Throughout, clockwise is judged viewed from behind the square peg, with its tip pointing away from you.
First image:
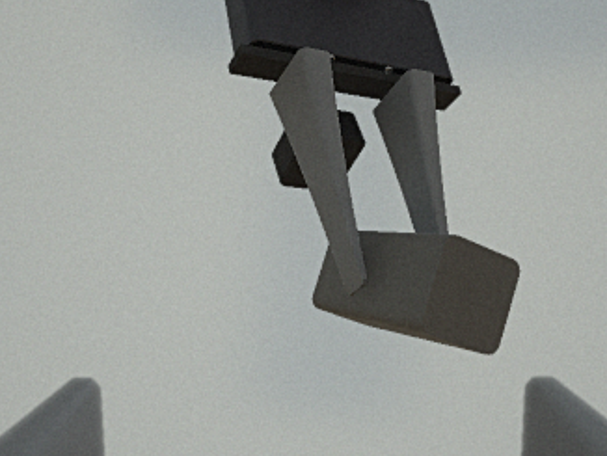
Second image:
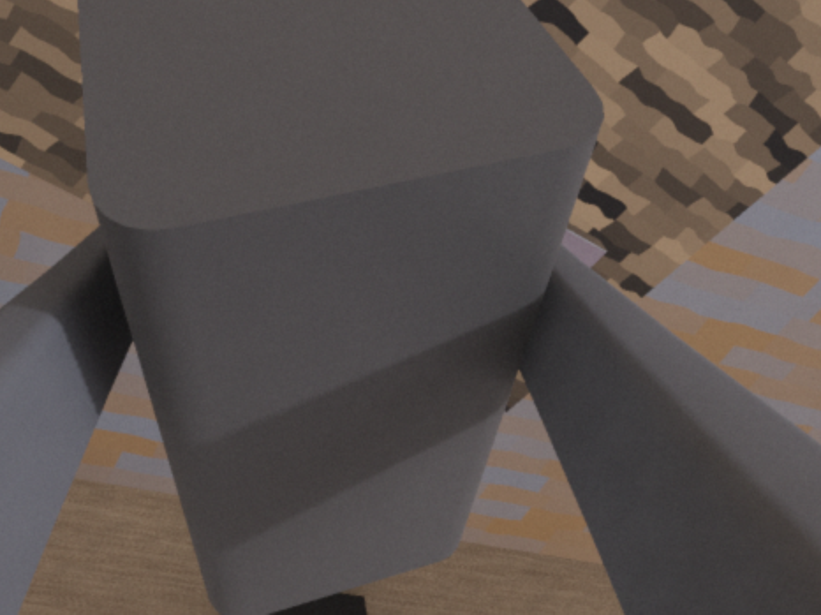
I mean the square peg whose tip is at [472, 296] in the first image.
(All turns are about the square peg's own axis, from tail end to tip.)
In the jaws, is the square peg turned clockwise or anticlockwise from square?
anticlockwise
